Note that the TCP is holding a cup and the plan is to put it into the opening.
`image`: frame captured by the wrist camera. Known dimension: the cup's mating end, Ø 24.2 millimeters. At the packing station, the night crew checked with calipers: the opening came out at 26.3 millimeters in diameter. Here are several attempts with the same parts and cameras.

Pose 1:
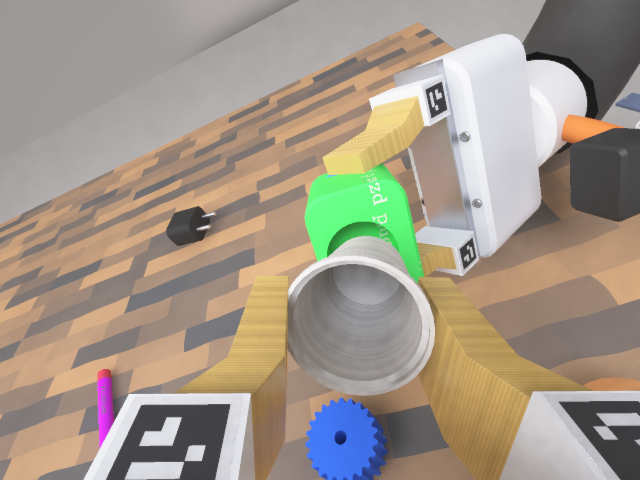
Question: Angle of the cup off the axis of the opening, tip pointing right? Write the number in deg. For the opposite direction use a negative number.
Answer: +8
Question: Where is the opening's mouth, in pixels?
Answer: (362, 255)
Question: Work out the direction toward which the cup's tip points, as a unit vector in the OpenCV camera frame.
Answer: [0.22, -0.26, 0.94]

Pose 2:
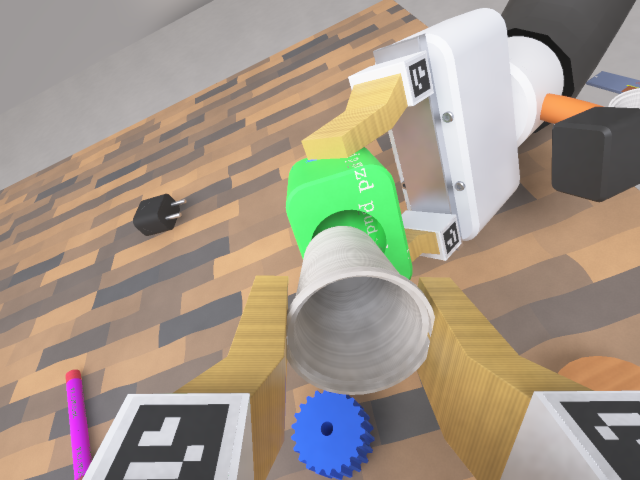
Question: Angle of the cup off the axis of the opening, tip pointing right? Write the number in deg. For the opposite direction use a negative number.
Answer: 0
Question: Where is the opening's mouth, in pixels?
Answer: (348, 245)
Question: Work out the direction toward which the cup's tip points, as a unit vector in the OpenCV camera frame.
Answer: [-0.04, -0.41, 0.91]
